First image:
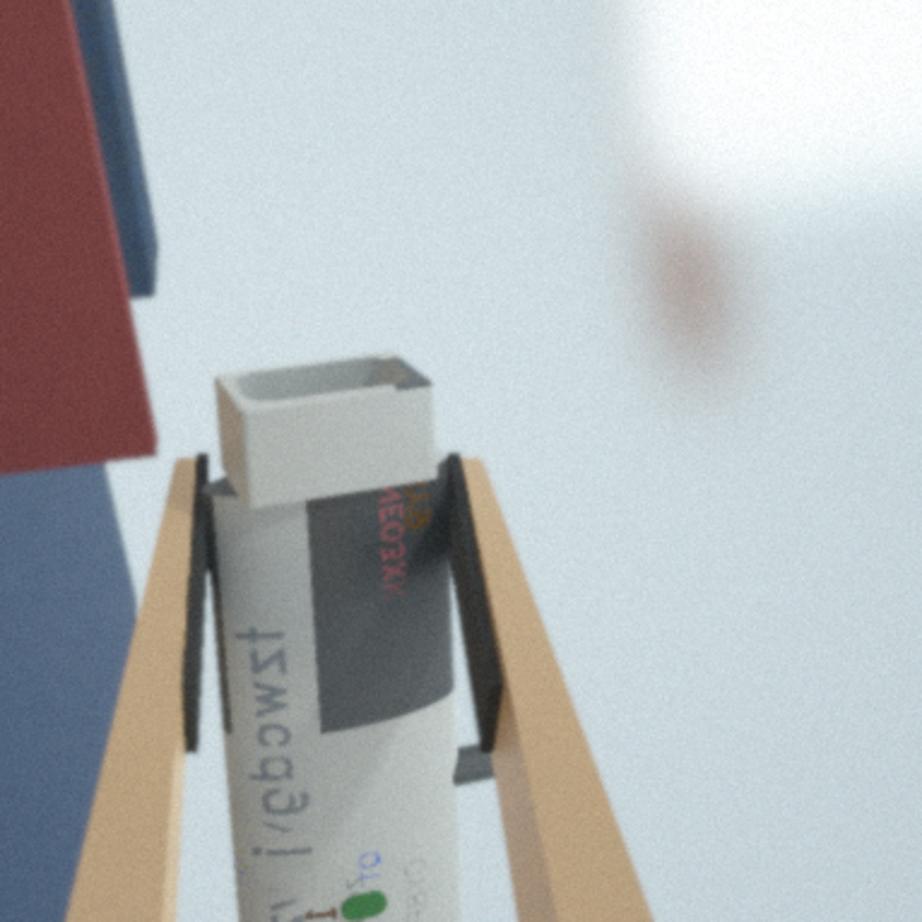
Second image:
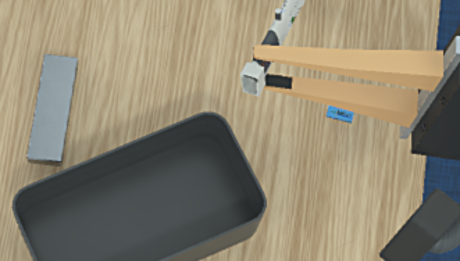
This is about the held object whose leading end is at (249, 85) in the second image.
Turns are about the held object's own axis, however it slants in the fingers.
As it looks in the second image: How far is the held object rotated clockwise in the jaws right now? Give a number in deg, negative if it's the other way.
-14
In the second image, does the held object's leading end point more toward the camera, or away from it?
toward
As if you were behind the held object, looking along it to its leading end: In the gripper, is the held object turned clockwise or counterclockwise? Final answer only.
clockwise
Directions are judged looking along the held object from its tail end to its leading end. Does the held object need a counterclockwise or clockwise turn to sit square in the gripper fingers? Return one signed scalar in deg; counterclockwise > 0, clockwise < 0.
14
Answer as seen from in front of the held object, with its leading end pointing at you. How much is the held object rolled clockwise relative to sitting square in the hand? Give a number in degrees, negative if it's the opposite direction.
-14
